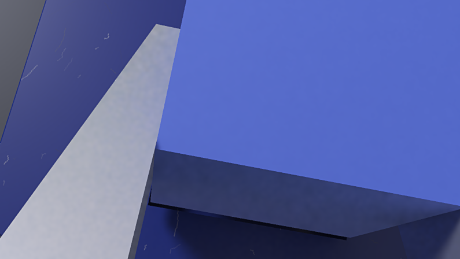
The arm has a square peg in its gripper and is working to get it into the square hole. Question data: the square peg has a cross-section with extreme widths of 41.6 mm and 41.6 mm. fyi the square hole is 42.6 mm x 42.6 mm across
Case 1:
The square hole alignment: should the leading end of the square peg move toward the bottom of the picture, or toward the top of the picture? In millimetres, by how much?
up, 0.4 mm
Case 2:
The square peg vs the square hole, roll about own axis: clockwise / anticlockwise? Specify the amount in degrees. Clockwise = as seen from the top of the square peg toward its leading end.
0 degrees
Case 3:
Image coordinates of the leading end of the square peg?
[265, 123]
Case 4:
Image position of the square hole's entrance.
[262, 127]
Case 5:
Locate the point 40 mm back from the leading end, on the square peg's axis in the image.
[321, 47]
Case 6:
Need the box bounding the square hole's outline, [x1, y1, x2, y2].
[147, 24, 359, 240]
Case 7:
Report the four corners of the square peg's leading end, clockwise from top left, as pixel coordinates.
[188, 19], [363, 56], [350, 237], [150, 202]
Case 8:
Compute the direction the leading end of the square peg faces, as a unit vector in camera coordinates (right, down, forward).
[-0.16, 0.34, 0.93]
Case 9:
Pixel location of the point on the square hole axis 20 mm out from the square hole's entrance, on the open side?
[283, 97]
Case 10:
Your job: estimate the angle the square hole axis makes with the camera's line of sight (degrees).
20 degrees
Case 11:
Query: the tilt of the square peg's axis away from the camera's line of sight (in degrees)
21 degrees
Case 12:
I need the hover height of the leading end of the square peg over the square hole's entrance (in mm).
3.9 mm
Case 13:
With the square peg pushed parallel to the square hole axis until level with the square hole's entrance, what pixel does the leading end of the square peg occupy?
[261, 128]
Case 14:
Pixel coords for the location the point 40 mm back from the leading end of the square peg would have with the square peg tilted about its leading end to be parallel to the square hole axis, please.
[320, 45]
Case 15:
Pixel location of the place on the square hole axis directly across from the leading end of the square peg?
[265, 121]
